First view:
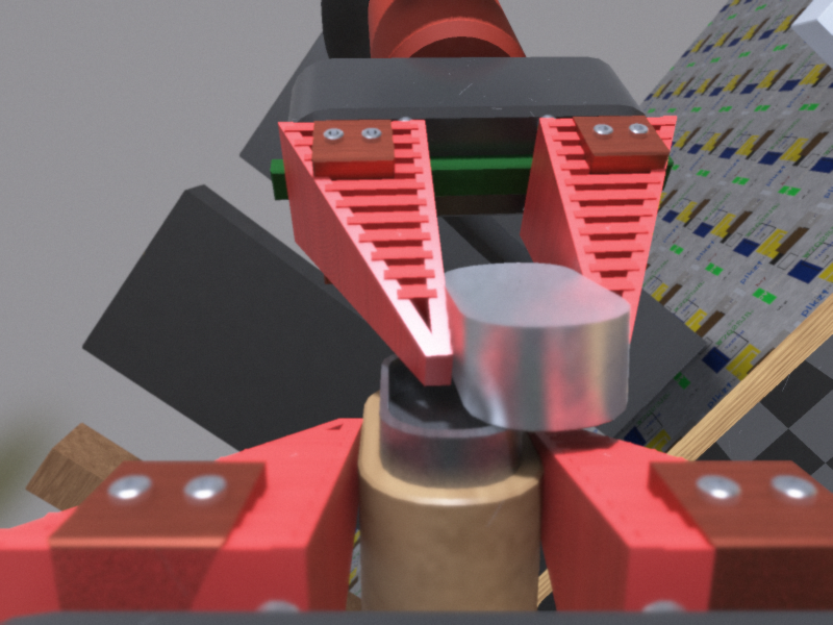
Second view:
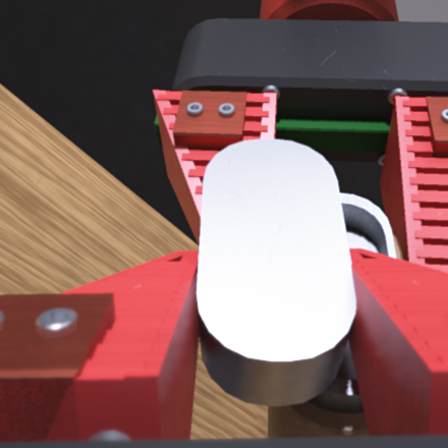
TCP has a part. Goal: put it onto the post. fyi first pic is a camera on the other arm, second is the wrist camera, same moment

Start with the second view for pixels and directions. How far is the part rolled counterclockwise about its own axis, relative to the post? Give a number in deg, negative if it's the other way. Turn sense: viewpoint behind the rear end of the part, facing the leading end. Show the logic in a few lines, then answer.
Across its leading end, its midline runs from [202, 282] to [334, 283]
Matched to the post, that would run from [202, 280] to [334, 285]
So it's rolled about 2° counterclockwise
So: 2
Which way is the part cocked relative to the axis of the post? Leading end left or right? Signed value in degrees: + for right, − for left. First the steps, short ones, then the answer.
Leading end at [268, 282]
10 mm back along its center line: [271, 251]
If it were straight, that would be at [268, 253]
The difference has a component of 2.8 px right
At about 5.38 px/mm, that's 2.8 / 5.38 = 0.5 mm
Its rear end leans asin(0.5 / 10) = 3° that way, so its leading end points left
So: -3
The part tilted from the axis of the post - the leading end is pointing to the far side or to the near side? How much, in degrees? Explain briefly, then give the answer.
Leading end at [268, 282]
10 mm back along its center line: [271, 251]
If it were straight, that would be at [268, 253]
The difference has a component of 1.6 px to the far side
At about 4.45 px/mm, that's 1.6 / 4.45 = 0.4 mm
Its rear end leans asin(0.4 / 10) = 2° that way, so its leading end points to the near side
So: Near side, 2°
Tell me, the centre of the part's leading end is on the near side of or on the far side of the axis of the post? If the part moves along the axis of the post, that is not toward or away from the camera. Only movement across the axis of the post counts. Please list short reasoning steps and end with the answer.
The second view: leading end at [268, 282], post at [342, 280]
The first view: leading end at [523, 373], post at [444, 384]
Let g be the gap along the axis, d the offset away from the second view's camera, and s the offset to the right in the second view
s ≈ -14.4 mm
In the second view it looks -3.0 mm out along the axis: 0.55 g + 0.83 d + 0.09 s = -3.0
In the first view it looks 2.2 mm out along the axis: 0.94 g - 0.33 d = 2.2
Solving: g = 1.3 mm, d = -2.9 mm
So: Near side
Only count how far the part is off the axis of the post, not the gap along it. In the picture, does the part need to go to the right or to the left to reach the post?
It needs to go to the right.
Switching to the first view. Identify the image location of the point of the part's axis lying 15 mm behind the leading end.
[523, 292]
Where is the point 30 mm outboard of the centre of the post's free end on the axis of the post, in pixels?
[445, 214]
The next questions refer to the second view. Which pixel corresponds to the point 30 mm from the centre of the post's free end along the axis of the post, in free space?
[356, 179]
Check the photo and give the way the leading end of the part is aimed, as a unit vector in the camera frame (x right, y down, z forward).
[-0.03, 0.73, 0.69]
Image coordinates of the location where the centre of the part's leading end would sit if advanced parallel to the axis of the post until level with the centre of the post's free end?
[268, 286]
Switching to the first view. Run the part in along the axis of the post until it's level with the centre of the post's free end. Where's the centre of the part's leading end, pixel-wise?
[523, 380]
